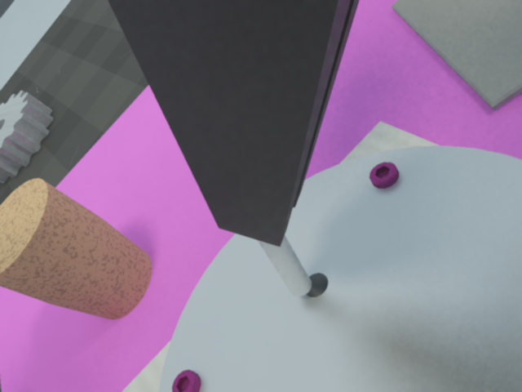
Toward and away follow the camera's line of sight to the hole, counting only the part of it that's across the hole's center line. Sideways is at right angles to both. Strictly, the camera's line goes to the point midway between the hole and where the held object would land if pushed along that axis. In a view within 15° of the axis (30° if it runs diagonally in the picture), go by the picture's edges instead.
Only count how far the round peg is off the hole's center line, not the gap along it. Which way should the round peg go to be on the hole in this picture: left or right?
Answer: right

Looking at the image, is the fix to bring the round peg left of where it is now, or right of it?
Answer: The fix is to bring it right.

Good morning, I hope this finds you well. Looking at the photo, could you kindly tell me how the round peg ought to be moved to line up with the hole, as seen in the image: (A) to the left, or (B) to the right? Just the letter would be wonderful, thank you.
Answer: B

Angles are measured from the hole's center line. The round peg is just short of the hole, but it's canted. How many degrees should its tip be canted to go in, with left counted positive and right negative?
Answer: -8°
